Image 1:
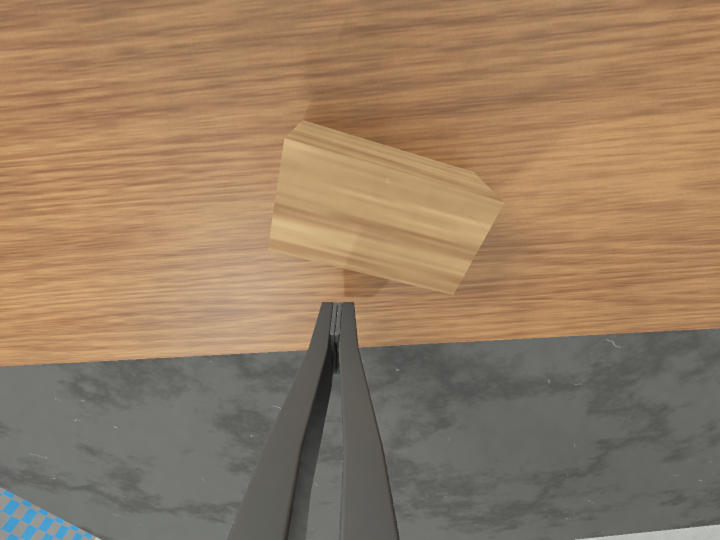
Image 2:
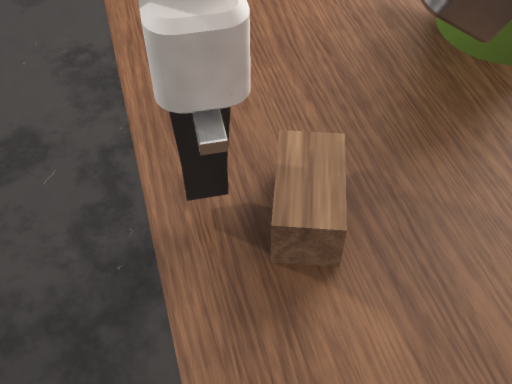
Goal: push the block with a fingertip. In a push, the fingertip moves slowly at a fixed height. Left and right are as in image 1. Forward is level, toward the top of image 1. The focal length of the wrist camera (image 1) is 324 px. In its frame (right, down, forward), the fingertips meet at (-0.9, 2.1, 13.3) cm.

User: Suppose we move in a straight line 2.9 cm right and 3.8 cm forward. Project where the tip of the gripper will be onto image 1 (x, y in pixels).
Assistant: (419, 239)

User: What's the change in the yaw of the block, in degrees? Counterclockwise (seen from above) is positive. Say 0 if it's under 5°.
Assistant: 32
